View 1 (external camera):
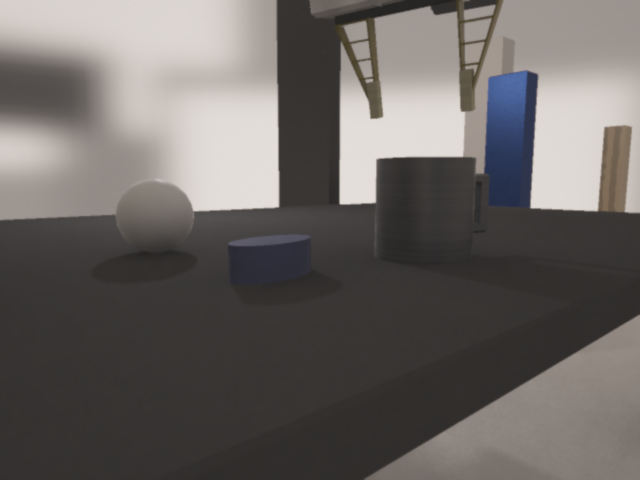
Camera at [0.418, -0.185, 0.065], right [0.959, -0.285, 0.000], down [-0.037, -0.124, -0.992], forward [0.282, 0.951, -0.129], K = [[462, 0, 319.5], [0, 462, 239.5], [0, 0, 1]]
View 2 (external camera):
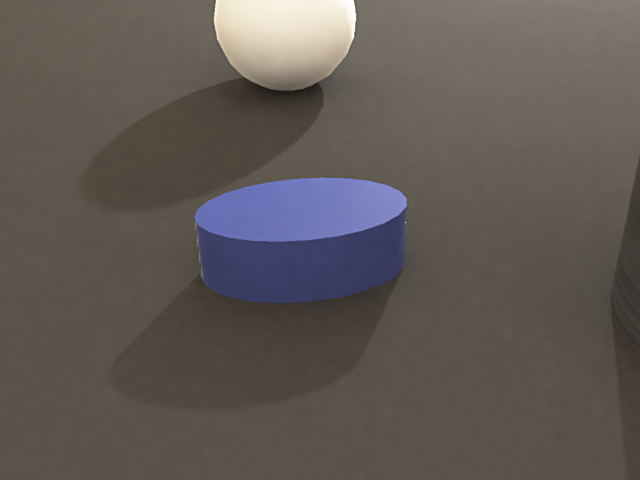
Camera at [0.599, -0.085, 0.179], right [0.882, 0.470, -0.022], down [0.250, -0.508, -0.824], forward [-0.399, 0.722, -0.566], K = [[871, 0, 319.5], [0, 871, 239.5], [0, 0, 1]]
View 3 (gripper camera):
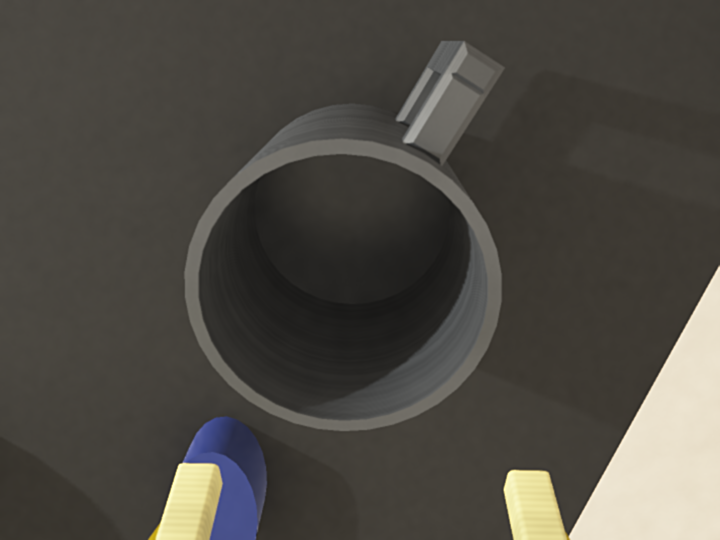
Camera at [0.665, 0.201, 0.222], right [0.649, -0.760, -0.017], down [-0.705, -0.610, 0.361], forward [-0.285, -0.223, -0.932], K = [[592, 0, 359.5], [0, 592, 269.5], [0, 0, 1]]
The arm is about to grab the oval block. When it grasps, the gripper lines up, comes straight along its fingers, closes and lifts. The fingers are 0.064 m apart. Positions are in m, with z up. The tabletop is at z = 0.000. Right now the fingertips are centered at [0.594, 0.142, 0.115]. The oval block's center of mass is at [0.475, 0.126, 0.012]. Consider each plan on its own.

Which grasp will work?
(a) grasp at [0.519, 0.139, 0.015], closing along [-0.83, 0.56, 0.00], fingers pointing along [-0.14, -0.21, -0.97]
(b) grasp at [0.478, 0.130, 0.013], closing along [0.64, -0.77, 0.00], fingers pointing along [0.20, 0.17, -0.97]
(b)

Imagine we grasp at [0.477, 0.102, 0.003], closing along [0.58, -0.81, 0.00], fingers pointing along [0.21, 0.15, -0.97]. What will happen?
A finger hits the oval block on the way in.

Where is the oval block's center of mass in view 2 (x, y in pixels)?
[302, 238]

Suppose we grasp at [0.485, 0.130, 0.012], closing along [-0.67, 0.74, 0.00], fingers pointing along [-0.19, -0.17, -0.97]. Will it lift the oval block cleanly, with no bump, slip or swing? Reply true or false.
true

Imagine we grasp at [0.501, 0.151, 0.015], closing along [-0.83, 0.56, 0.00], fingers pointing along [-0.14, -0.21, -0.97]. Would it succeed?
No.

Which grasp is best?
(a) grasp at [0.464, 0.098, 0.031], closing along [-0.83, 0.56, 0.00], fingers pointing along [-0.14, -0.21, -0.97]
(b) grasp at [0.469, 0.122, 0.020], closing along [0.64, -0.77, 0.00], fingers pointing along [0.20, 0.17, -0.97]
(b)

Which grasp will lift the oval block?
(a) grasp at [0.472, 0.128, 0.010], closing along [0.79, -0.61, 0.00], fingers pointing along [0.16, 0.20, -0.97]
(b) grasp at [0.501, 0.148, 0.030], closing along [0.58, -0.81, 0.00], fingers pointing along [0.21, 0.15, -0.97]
(a)

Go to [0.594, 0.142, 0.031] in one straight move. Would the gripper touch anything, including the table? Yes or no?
Yes

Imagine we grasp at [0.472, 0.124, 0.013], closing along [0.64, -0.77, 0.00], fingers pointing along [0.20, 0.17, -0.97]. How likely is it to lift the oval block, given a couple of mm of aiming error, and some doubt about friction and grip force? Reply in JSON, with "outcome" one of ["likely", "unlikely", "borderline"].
{"outcome": "likely"}

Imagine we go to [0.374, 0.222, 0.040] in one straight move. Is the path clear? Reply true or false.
false
